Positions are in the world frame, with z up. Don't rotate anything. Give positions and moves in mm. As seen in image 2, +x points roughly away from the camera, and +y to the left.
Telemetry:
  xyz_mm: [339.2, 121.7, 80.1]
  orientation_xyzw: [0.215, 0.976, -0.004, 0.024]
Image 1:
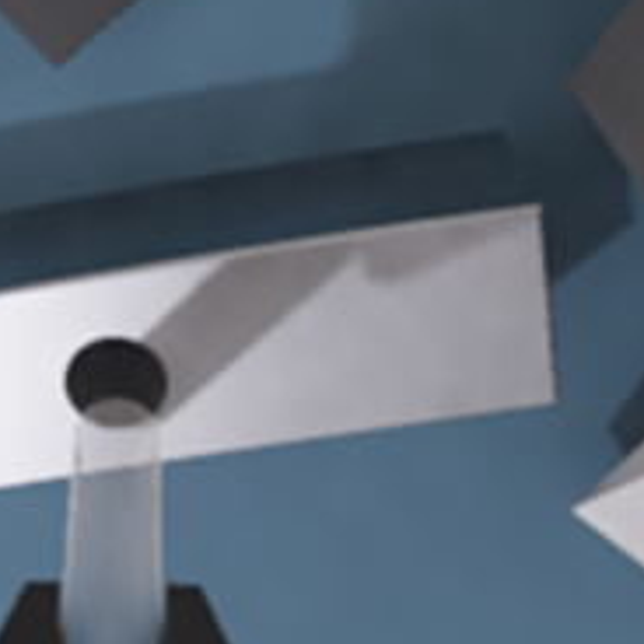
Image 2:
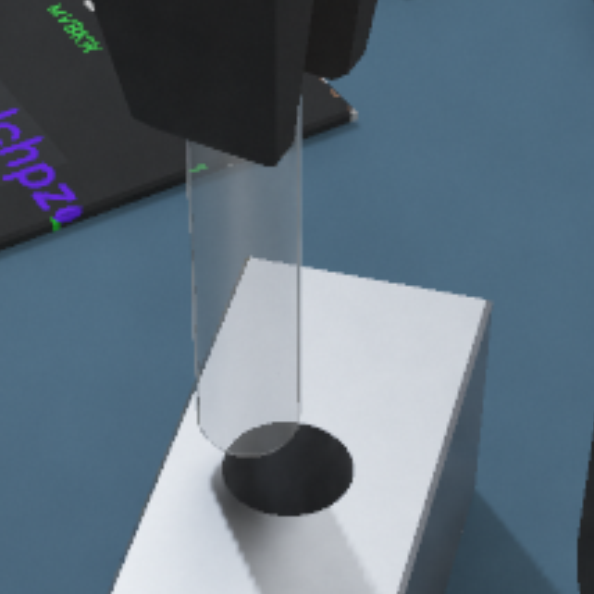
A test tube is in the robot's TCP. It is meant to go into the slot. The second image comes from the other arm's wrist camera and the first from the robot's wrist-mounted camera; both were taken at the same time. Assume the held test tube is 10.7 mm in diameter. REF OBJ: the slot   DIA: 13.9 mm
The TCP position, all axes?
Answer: [339.2, 121.7, 80.1]
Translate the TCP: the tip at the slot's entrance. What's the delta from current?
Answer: [-1.3, -4.2, -5.1]
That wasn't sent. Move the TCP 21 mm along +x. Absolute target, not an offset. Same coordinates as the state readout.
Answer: [360.2, 121.7, 80.1]
